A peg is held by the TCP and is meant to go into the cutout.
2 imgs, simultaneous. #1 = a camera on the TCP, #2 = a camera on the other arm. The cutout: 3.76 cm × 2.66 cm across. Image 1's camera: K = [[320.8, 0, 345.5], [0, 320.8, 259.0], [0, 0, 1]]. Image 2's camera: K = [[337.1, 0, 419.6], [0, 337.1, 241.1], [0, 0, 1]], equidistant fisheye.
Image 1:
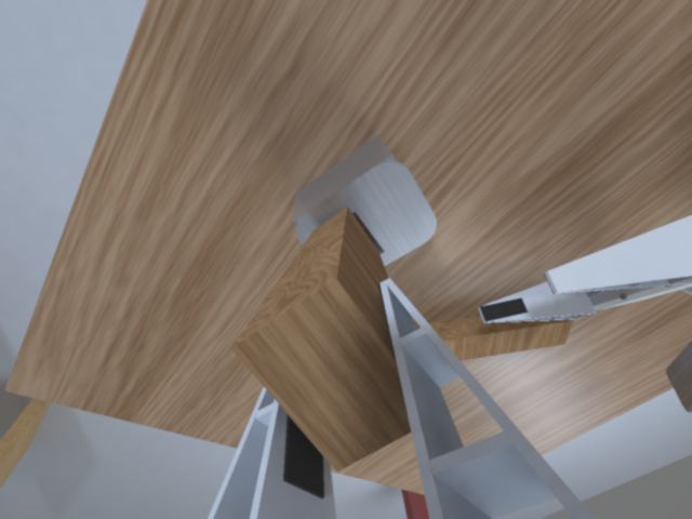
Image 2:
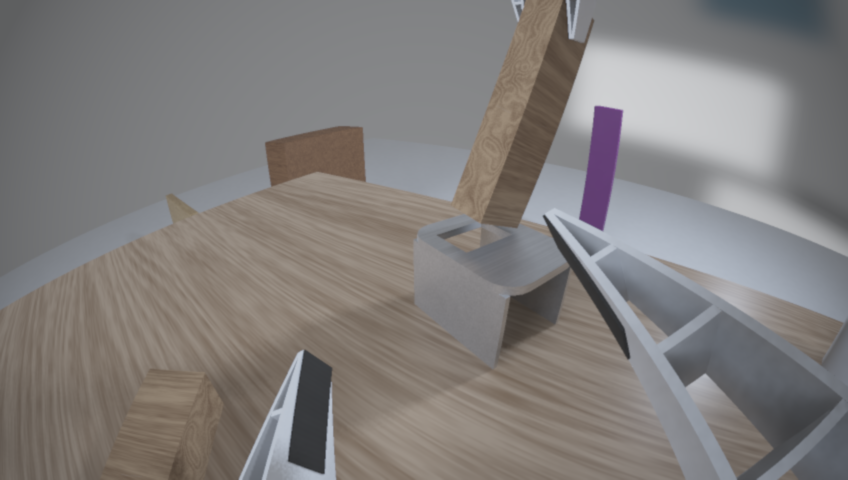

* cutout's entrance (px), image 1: (353, 243)
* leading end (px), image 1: (347, 241)
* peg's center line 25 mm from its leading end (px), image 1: (346, 250)
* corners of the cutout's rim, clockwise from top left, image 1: (321, 233), (355, 211), (384, 251), (352, 270)
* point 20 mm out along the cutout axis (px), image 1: (357, 259)
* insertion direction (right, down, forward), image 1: [-0.09, -0.56, 0.82]
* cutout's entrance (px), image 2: (474, 234)
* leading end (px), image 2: (485, 217)
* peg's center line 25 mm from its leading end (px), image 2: (500, 178)
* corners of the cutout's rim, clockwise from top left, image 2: (436, 235), (481, 220), (512, 234), (466, 252)
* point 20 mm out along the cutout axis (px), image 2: (476, 203)
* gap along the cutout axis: 9 mm
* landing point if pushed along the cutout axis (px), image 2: (484, 230)
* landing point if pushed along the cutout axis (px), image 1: (346, 234)
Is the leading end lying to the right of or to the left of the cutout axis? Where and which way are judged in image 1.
left
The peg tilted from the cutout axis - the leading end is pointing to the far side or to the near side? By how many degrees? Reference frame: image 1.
20.4° to the far side
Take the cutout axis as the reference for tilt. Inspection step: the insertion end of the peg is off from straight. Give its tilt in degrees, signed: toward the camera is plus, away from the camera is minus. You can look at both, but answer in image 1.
-20.4°
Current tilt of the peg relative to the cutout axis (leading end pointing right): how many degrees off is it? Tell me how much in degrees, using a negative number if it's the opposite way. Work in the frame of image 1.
2.5
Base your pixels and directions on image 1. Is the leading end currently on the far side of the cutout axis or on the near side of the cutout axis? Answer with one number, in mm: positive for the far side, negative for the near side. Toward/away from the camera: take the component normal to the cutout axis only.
-7
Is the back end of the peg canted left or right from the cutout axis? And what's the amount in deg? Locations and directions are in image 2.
17.8° right
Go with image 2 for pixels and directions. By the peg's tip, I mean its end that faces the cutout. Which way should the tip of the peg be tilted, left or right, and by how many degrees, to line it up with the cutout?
Right, 17.8 degrees
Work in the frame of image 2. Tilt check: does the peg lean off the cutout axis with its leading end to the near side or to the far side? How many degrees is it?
10.5° to the near side
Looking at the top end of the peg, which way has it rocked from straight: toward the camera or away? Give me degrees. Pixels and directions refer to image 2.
Away from the camera, 10.5°
